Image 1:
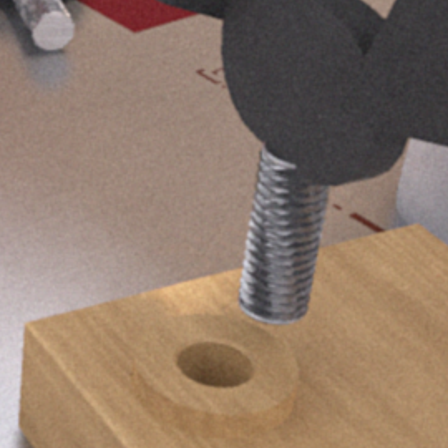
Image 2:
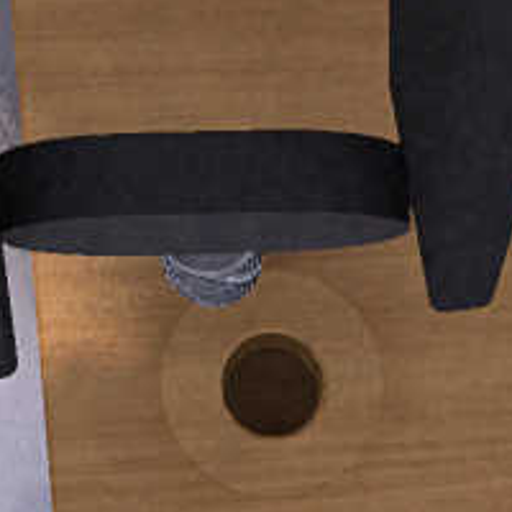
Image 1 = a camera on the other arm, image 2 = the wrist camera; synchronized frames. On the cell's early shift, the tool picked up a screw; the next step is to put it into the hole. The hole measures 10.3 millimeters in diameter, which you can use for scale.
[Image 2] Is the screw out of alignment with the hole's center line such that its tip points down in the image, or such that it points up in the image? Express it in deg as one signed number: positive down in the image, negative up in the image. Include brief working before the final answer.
Tip at x=213, y=256
30 mm back along its center line: x=205, y=209
If it were straight, that would be at x=205, y=209
The difference has a component of 0.0 px up in the image
At about 12.41 px/mm, that's 0.0 / 12.41 = 0.0 mm
Its upper end leans asin(0.0 / 30) = 0° that way
Final answer: 0

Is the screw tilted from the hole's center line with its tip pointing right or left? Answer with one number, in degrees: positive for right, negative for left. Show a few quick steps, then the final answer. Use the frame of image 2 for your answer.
Tip at x=213, y=256
30 mm back along its center line: x=205, y=209
If it were straight, that would be at x=205, y=209
The difference has a component of 0.0 px right
At about 11.98 px/mm, that's 0.0 / 11.98 = 0.0 mm
Its upper end leans asin(0.0 / 30) = 0° that way
Final answer: 0

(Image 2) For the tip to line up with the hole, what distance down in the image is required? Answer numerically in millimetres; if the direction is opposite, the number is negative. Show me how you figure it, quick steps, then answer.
Tip at x=213, y=256, hole at x=272, y=384
Gap along the axis ≈ 2.6 mm
Pushed straight in, it lands at x=213, y=259
Its miss has a component of 124.7 px up in the image
Scale that way ≈ 10.31 px/mm
Offset = 124.7 / 10.31 = 12.1 mm
Final answer: 12.1
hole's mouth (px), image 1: x=215, y=361
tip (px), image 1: x=272, y=306
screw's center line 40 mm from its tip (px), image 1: x=315, y=53
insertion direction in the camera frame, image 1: [0.00, 0.86, 0.52]
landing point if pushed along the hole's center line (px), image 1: x=269, y=321
